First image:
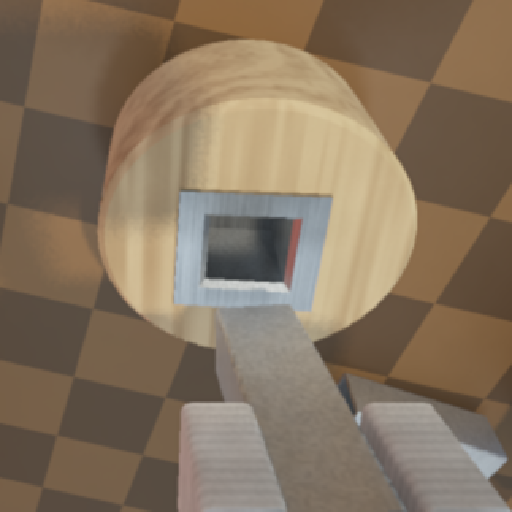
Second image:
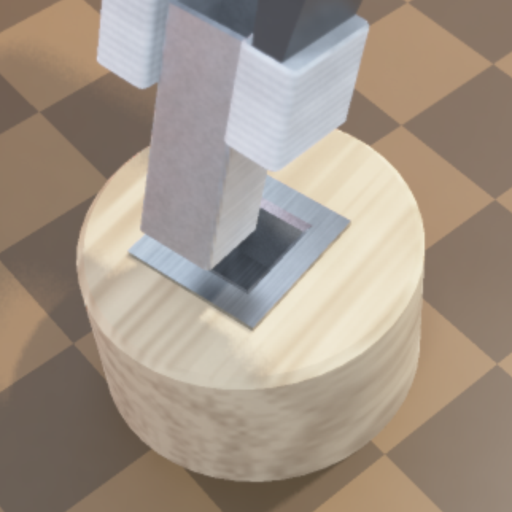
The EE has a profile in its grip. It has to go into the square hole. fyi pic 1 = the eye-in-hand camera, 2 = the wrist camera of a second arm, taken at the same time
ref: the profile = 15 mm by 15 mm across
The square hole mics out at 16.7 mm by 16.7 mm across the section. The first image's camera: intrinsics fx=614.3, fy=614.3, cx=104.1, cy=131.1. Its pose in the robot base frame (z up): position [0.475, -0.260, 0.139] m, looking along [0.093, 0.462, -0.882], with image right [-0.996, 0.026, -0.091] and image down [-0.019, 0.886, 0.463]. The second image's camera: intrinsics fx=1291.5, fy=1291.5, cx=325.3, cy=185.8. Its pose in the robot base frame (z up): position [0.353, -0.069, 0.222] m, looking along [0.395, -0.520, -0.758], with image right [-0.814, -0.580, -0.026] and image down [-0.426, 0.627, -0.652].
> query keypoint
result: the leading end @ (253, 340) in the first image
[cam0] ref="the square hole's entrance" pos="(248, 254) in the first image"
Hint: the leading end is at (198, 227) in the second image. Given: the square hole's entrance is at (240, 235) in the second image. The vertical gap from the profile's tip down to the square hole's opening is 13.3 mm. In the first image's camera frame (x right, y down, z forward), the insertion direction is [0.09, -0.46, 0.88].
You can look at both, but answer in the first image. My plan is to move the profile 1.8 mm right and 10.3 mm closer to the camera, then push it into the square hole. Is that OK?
Not yet. Swing the profile's back end 8° left and 12° farther from the camera, pivoting on its leading end. Turn it 3° clockwise, as seen from its back end. Then make that move, and slide it straight in.
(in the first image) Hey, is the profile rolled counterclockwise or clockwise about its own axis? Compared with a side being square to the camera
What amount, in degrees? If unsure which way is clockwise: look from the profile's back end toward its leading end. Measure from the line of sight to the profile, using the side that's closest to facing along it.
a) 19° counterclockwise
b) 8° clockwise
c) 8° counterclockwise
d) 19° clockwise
d
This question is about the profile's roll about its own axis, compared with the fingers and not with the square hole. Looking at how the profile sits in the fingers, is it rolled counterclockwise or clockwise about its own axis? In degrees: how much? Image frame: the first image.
Counterclockwise, 3°
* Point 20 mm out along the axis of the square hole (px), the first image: (261, 326)
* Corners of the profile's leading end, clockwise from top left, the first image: (214, 307), (292, 303), (291, 371), (216, 375)
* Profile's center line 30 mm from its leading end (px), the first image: (301, 456)
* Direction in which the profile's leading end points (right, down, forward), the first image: [0.00, -0.25, 0.97]
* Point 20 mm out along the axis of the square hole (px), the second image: (231, 163)
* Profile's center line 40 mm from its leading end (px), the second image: (229, 40)
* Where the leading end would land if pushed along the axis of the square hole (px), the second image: (205, 273)
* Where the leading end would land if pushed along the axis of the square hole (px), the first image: (246, 293)
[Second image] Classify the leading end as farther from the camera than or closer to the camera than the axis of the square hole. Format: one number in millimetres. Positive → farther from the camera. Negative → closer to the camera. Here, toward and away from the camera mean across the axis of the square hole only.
-7.7
